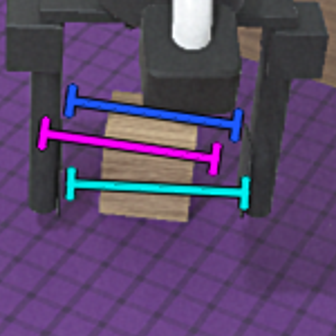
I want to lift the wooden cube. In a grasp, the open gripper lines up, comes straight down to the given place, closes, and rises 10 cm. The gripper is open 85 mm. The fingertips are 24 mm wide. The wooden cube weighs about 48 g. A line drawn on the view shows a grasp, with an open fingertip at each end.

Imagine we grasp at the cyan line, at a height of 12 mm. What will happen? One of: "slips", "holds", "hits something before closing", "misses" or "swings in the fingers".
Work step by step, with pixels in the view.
Open fingertips: (70, 183) and (245, 192)
Way in: clear.
The fingers overlap it by 31 mm from their tips.
Width at the pads: 43 mm
Once gripped, the pads press on it head-on.
Weight: about 48 g
Center of mass: (149, 156), 15 mm horizontally from the middle of where it's gripped
The pads can hold that.
Answer: holds
